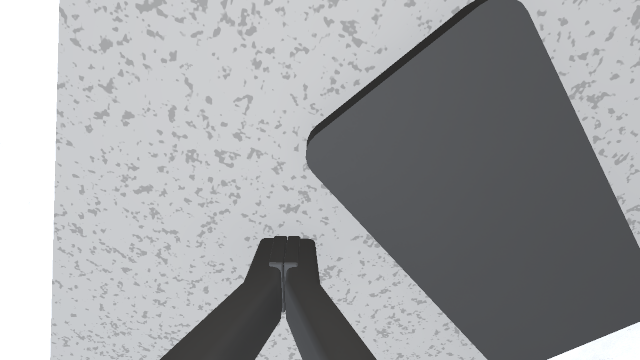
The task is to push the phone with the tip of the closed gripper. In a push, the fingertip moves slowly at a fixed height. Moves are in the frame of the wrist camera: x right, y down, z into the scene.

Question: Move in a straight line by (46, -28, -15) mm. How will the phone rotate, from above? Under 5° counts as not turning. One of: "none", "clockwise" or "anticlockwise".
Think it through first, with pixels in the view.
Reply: The push goes from (288, 259) to (415, 189).
In the view, it goes mostly right.
The center of mass is at (500, 234).
The push's line passes above the center of mass.
Pushing right, above the center of mass, turns it clockwise.
Answer: clockwise

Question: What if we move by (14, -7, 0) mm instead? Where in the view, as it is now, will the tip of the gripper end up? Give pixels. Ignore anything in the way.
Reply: (322, 242)

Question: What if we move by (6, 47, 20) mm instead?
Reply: (306, 351)

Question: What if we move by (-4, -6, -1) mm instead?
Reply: (276, 245)
